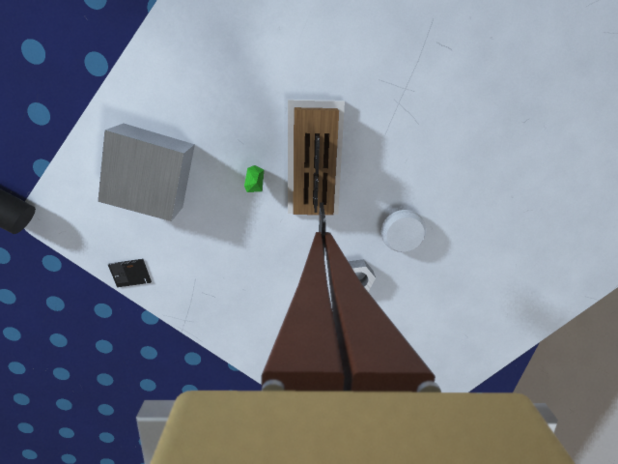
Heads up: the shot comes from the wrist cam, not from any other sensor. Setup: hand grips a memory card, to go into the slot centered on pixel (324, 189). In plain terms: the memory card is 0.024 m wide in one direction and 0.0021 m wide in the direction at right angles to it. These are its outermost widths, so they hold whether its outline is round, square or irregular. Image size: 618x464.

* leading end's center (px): [320, 221]
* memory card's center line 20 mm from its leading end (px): [322, 234]
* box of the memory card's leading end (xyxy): [318, 202, 323, 240]
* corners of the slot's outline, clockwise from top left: [323, 172], [327, 172], [326, 204], [321, 204]
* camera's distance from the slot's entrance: 30.0 cm
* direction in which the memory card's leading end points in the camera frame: [-0.01, -0.38, 0.92]
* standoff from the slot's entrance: 71.6 mm
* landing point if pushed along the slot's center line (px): [317, 185]
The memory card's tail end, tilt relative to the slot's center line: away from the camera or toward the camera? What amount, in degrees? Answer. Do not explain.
2° toward
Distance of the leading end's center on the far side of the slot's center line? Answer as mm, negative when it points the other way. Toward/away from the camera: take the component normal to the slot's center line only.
-3.6
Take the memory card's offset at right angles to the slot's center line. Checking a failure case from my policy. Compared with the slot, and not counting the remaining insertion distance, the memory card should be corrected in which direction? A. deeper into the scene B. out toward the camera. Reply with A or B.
A
